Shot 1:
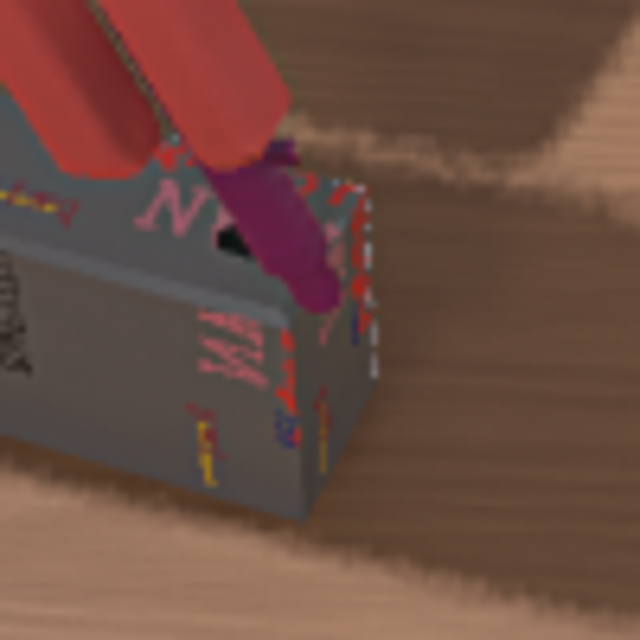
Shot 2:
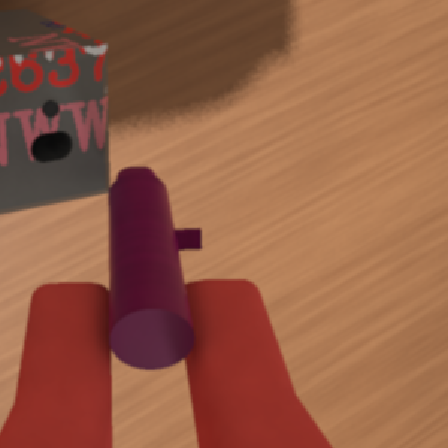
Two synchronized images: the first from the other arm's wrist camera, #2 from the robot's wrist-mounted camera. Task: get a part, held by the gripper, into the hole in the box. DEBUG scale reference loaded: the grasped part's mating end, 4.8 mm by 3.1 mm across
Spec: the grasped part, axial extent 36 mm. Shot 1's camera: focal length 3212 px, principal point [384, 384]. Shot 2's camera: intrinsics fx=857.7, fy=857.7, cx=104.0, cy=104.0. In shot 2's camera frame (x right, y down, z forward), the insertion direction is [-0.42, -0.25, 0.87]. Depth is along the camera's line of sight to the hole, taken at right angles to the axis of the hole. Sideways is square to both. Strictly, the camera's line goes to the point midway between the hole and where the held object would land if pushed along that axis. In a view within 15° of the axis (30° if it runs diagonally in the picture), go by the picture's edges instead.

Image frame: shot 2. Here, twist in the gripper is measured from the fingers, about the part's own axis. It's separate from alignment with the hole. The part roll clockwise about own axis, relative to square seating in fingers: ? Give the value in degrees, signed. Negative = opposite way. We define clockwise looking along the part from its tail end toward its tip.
-2
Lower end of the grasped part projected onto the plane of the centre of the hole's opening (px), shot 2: [132, 173]

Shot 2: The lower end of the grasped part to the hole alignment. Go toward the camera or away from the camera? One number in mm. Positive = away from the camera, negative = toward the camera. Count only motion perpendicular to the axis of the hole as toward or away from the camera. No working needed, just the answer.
-11.1

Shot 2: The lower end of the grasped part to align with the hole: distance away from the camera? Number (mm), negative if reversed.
-11.1
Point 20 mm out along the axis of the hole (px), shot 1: [226, 81]
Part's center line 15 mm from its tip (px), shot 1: [249, 179]
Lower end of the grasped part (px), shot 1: [325, 303]
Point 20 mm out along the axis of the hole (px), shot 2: [129, 207]
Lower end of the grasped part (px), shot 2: [136, 175]
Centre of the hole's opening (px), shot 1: [241, 241]
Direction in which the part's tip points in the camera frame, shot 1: [0.42, 0.69, 0.59]
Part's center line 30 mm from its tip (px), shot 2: [148, 303]

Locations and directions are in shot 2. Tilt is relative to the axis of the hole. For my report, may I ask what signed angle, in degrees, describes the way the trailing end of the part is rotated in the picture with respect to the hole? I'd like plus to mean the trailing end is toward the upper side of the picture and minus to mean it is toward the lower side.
-17°

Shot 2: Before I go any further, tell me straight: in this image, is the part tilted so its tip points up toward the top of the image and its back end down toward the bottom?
Yes

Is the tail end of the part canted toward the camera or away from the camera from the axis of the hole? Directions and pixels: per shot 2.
Toward

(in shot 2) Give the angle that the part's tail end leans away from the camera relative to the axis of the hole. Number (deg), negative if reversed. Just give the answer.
-18
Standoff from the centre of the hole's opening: 0.9 mm
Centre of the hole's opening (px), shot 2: [51, 146]
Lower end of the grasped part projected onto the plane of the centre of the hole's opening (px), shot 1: [325, 310]
